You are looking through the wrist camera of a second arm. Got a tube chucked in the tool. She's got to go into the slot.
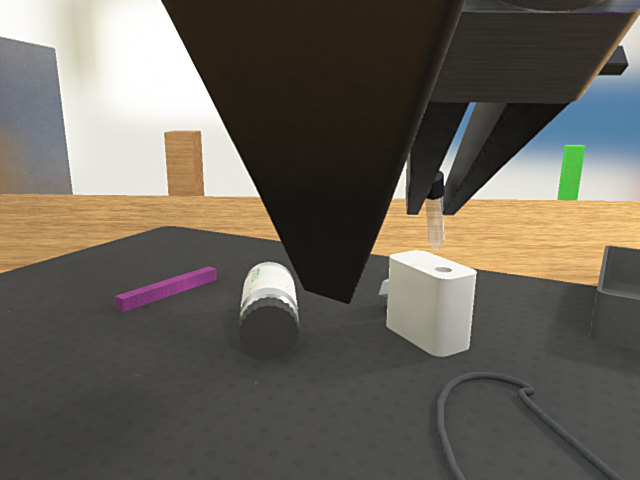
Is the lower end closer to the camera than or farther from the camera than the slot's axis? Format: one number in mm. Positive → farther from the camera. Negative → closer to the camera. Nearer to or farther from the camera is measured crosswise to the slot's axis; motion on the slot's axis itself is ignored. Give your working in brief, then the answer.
Lower end at [436, 249], slot at [443, 269]
Gap along the axis ≈ 7.5 mm
Pushed straight in, it lands at [435, 262]
Its miss has a component of 6.8 px farther from the camera
Scale that way ≈ 0.53 px/mm
Offset = 6.8 / 0.53 = 12.8 mm
So: 12.8

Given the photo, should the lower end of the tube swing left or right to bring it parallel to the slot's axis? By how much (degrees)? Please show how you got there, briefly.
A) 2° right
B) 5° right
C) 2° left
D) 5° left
Lower end at [436, 249]
30 mm back along its center line: [434, 208]
If it were straight, that would be at [440, 198]
The difference has a component of 4.9 px left
At about 1.87 px/mm, that's 4.9 / 1.87 = 2.6 mm
Its back end leans asin(2.6 / 30) = 5° that way, so its lower end points right
So: D

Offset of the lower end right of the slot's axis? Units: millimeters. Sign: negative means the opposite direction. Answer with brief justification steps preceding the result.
Lower end at [436, 249], slot at [443, 269]
Gap along the axis ≈ 7.5 mm
Pushed straight in, it lands at [435, 262]
Its miss has a component of 8.0 px left
Scale that way ≈ 1.81 px/mm
Offset = 8.0 / 1.81 = 4.4 mm
So: -4.4

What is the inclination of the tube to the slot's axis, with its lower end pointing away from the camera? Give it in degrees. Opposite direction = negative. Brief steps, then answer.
If it were straight, the tube would be seen about 74° from end-on
It's seen about 48° from end-on
Its back end leans 74 - 48 = 26° closer to the camera, so its lower end points farther from the camera
So: 26

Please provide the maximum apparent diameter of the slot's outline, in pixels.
19

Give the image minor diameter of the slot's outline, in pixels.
5

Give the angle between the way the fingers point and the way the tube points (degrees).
28

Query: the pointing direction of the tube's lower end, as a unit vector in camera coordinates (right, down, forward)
[0.19, 0.76, 0.63]
